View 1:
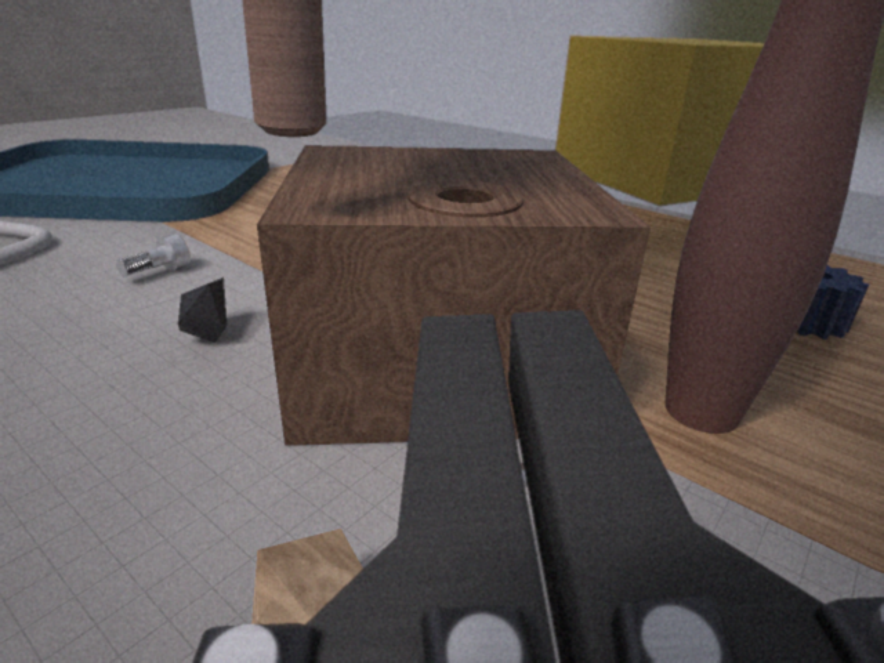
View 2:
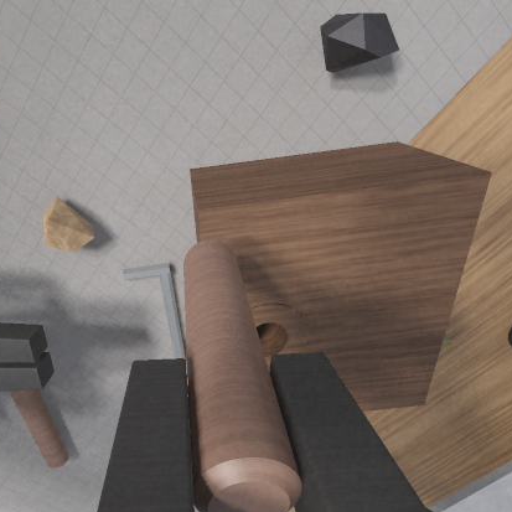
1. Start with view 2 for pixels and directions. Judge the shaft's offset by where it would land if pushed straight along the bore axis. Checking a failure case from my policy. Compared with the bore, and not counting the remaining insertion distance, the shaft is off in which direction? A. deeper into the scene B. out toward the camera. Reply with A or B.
B

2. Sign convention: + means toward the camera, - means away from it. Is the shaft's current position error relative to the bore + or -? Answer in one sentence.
The error is +.

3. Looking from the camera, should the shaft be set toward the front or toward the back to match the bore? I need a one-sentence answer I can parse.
It should be set toward the back.

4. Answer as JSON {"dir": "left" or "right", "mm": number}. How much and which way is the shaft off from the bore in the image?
{"dir": "left", "mm": 10}

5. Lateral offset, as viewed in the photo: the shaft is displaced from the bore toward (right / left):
Left
